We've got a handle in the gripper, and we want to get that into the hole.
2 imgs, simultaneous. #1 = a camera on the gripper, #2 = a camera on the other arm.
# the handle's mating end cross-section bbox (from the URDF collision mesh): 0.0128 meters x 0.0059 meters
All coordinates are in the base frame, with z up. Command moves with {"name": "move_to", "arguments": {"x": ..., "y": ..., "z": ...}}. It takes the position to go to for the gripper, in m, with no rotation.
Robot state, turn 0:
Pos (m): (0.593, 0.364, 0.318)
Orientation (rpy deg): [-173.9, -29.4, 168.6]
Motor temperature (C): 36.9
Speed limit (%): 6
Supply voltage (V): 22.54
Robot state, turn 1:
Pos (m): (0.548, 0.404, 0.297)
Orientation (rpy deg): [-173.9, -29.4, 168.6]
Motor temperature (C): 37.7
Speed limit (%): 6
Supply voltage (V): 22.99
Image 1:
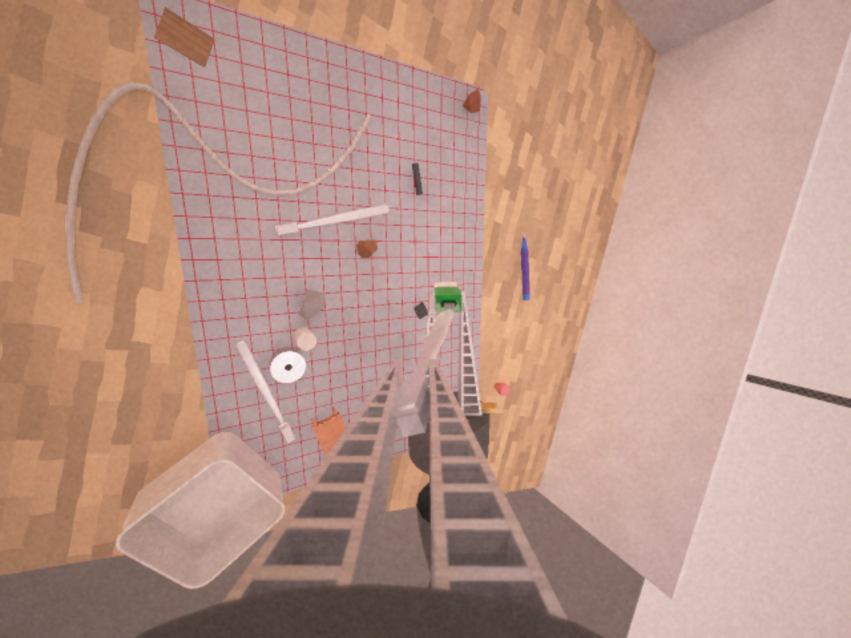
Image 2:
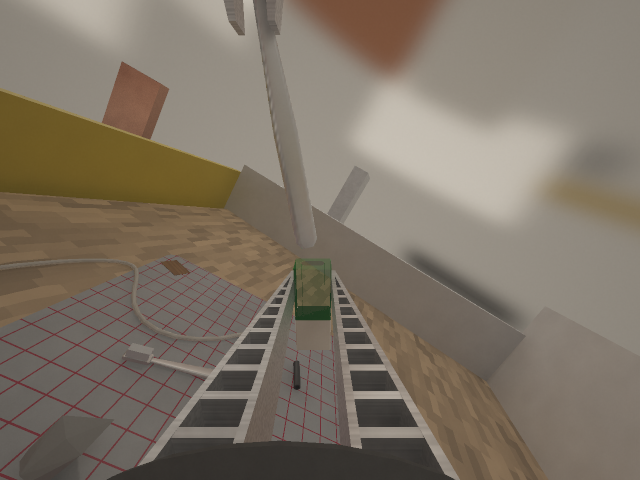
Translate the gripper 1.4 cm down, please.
{"name": "move_to", "arguments": {"x": 0.548, "y": 0.404, "z": 0.283}}
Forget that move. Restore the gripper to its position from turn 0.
{"name": "move_to", "arguments": {"x": 0.593, "y": 0.364, "z": 0.318}}
